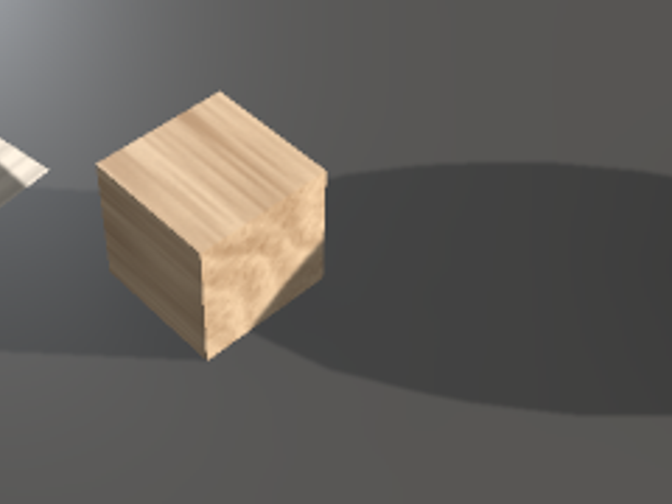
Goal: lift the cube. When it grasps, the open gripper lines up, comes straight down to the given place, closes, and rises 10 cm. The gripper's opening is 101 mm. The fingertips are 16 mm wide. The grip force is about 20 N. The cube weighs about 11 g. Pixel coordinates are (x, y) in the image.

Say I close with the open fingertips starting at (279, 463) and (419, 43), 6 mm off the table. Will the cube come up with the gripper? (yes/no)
no
